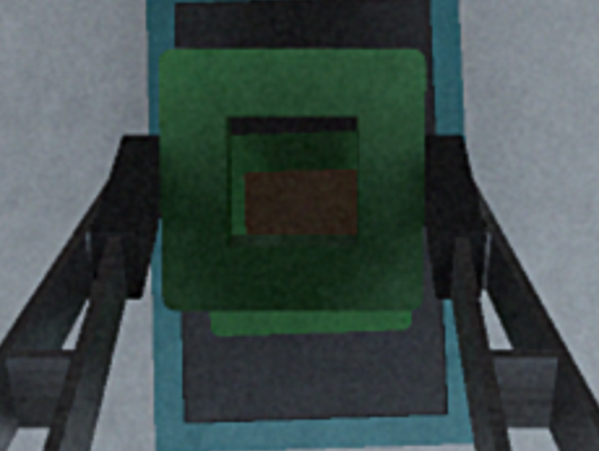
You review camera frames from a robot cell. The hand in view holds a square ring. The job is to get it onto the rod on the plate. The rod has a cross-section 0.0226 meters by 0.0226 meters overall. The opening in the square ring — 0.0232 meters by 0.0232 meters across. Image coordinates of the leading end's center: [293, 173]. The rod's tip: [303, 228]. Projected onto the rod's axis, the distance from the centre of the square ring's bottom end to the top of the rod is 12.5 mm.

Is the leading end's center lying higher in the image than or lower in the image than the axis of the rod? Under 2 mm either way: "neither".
higher

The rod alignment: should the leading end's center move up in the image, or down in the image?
down

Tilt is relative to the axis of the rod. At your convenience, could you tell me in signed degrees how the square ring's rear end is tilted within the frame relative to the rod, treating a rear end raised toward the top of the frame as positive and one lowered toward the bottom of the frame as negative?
-11°

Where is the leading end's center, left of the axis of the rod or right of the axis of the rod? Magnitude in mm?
left, 1.5 mm

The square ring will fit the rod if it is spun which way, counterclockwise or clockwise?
counterclockwise
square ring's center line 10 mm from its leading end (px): [292, 180]
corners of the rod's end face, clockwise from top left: [243, 172], [359, 168], [363, 285], [247, 289]
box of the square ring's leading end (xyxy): [167, 47, 420, 295]
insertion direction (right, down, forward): [0.01, 0.09, 1.00]
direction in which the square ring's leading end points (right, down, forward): [0.00, -0.11, 0.99]
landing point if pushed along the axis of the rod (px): [296, 177]
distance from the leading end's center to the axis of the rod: 10.1 mm
